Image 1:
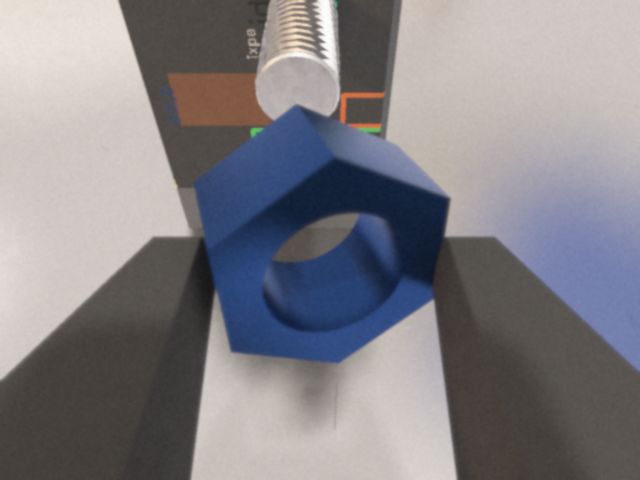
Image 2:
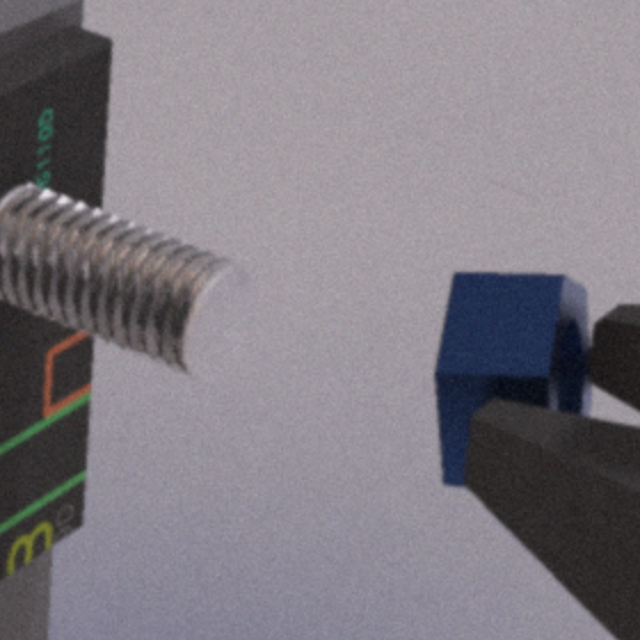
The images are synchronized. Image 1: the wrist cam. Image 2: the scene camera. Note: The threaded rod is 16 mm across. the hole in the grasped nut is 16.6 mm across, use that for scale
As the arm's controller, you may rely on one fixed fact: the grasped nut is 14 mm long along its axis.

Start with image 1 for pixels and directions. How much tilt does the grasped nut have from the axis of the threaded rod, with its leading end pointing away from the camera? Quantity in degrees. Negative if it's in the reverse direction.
13

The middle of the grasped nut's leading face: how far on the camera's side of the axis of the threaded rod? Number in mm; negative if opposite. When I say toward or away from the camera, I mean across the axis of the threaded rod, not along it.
3.4

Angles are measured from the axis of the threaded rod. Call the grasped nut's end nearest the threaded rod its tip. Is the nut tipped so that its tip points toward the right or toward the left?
Its tip points toward the left.

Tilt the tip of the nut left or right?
Right

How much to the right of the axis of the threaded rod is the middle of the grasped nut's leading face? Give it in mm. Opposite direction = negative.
1.8

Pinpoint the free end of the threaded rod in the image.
(297, 93)

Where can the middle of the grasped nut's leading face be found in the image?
(302, 211)

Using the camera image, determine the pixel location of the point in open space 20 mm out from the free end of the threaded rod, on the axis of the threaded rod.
(292, 164)

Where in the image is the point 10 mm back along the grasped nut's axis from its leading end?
(326, 258)

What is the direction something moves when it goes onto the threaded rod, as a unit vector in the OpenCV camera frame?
[0.01, -0.75, 0.66]

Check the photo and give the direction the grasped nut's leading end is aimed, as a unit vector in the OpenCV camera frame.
[-0.30, -0.57, 0.76]

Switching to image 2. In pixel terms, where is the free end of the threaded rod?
(223, 323)

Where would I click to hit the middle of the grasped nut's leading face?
(461, 383)

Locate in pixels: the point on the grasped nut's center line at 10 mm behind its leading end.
(541, 385)

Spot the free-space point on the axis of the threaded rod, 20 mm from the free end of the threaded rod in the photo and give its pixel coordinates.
(356, 375)

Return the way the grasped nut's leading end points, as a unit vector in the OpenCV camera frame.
[-0.98, -0.02, 0.22]

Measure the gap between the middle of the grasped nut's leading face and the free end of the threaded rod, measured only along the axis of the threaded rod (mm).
33.5 mm

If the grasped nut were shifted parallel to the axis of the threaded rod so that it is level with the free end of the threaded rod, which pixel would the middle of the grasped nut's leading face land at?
(234, 295)

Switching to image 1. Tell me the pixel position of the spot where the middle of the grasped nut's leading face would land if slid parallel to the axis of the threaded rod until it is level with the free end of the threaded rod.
(308, 77)

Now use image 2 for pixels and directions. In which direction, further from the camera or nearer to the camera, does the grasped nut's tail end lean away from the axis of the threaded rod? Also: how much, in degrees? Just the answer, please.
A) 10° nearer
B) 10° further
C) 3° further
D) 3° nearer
B

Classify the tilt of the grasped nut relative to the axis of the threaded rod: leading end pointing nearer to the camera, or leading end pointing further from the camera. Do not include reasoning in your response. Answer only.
nearer
